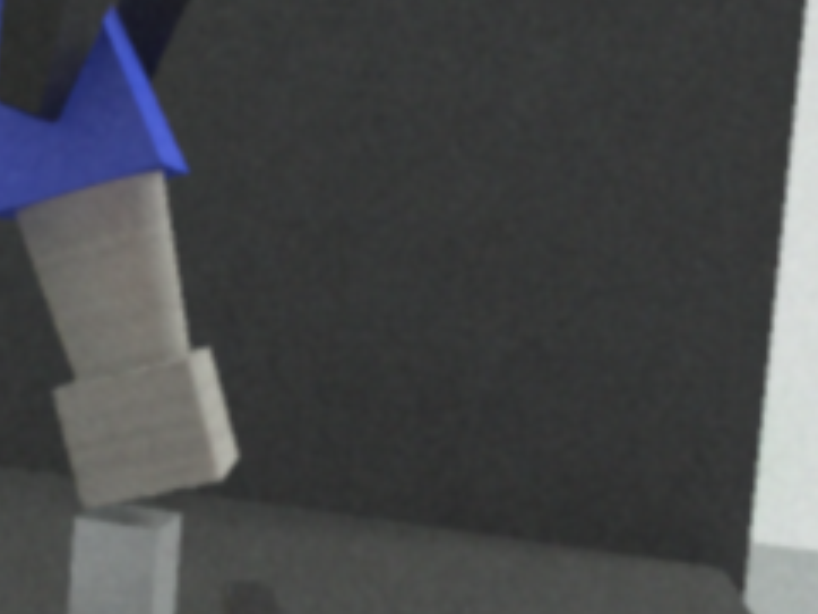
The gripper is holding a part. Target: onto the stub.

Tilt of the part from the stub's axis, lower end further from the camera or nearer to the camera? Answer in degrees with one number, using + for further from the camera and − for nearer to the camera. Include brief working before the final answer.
If it were straight, the part would be seen about 78° from end-on
It's seen about 82° from end-on
Its tail end leans 82 - 78 = 4° further from the camera, so its lower end points nearer to the camera
Answer: -4
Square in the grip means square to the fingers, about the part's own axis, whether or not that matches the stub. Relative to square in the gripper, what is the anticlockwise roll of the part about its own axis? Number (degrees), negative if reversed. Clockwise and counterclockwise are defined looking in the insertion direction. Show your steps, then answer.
Across its lower end, its midline runs from (96, 496) to (231, 468)
Square in the fingers, that would run from (101, 493) to (227, 471)
So it's rolled about 12° anticlockwise
Answer: +12
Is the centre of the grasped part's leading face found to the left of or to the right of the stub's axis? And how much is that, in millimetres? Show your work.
Lower end at (162, 482), stub at (128, 515)
Gap along the axis ≈ 6.4 mm
Pushed straight on, it lands at (160, 520)
Its miss has a component of 31.4 px to the right
Scale that way ≈ 6.09 px/mm
Offset = 31.4 / 6.09 = 5.2 mm
Answer: Right, 5.2 mm
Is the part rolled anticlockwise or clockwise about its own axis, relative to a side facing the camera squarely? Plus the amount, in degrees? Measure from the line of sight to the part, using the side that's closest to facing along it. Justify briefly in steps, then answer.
Across its lower end, its midline runs from (96, 496) to (231, 468)
Square to the camera, that would run from (94, 498) to (231, 465)
So it's rolled about 12° clockwise
Answer: Clockwise, 12°
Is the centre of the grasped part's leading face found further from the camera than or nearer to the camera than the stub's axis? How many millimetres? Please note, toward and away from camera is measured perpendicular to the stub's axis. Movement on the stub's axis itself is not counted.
Hard to tell from this view: probably between 9.0 mm nearer and 2.0 mm further. A closer look or another angle would help.
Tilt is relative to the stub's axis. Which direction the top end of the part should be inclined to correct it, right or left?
It should be inclined to the right.
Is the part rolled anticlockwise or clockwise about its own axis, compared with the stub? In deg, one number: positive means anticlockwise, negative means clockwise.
+6
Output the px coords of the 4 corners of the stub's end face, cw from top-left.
(74, 517), (102, 501), (180, 513), (158, 530)
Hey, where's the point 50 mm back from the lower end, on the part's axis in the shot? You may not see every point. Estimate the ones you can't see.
(86, 189)
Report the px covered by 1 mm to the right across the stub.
6.0
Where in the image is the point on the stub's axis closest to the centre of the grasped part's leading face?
(131, 477)
